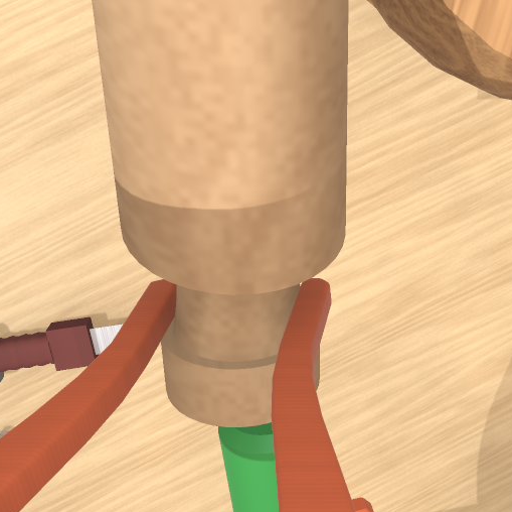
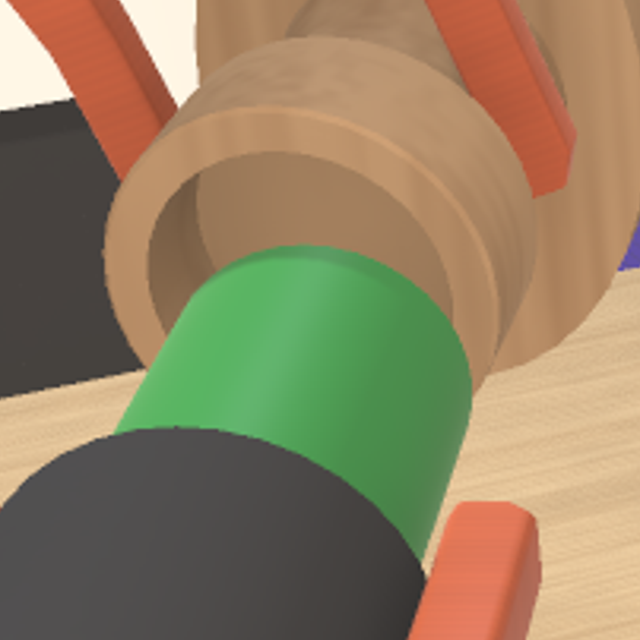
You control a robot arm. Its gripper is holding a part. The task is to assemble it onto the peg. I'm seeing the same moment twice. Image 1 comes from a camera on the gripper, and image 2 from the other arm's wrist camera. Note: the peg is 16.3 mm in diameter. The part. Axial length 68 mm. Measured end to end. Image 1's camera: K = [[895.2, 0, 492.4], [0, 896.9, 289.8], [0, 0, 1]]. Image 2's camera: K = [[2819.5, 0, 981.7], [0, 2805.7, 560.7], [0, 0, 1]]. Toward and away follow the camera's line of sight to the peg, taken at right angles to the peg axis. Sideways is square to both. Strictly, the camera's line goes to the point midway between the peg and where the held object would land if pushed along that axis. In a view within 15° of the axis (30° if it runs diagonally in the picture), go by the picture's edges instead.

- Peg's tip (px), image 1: (268, 410)
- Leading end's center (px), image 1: (244, 381)
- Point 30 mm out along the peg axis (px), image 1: (243, 243)
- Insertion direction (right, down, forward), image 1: [0.00, 0.87, 0.50]
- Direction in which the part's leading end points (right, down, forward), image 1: [-0.09, 0.86, 0.50]
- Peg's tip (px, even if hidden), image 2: (329, 365)
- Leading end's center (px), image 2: (300, 293)
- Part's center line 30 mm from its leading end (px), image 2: (430, 87)
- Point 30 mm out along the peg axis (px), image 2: (422, 157)
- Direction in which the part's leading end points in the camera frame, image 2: [-0.08, 0.53, -0.84]
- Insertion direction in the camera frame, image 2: [0.00, 0.51, -0.86]
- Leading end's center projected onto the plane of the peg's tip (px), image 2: (272, 348)
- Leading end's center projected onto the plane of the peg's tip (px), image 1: (250, 418)
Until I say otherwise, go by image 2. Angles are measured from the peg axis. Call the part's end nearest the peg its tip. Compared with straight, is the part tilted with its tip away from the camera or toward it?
It's tilted with its tip away from the camera.
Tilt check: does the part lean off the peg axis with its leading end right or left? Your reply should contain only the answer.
Left
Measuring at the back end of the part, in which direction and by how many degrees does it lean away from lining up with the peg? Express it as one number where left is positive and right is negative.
-3.2°
